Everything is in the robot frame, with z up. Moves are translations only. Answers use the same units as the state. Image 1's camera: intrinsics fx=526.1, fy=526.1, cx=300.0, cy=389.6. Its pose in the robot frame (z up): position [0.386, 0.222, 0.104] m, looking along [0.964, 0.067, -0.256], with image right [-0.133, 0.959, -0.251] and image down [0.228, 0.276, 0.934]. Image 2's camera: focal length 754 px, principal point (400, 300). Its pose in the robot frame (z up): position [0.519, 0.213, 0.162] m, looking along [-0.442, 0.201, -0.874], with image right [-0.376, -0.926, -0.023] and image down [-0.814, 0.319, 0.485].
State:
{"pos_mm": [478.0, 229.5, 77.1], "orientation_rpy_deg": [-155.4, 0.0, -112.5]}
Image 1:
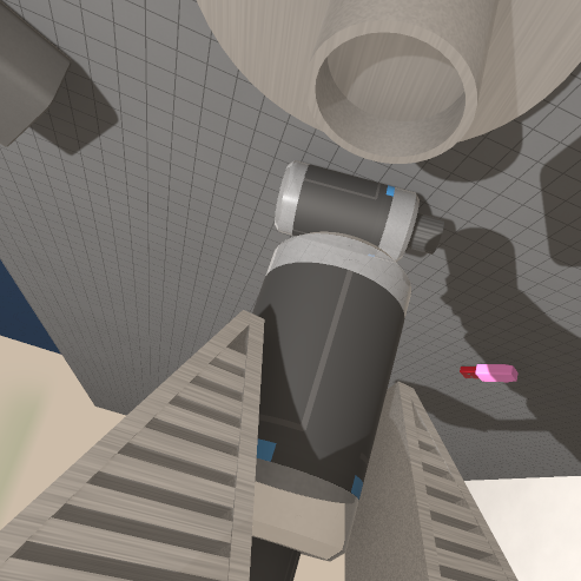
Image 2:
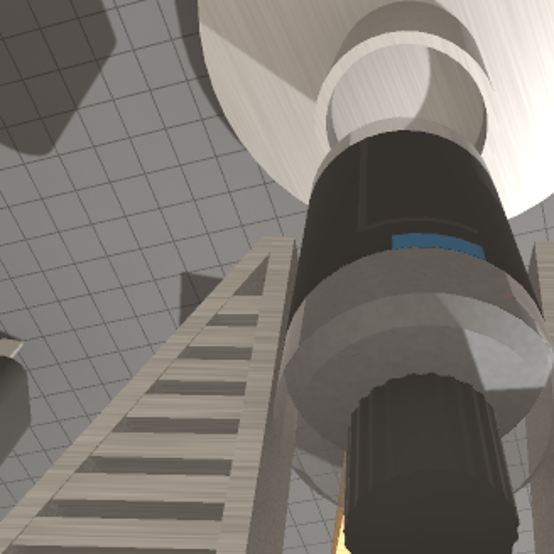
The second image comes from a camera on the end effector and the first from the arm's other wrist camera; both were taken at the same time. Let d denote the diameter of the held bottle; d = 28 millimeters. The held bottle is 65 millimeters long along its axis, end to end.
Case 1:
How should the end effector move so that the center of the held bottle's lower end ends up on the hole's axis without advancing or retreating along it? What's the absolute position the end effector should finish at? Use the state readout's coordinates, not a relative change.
[477.7, 229.6, 77.1]
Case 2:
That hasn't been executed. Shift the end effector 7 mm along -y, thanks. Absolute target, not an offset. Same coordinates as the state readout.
[478.0, 222.5, 77.1]
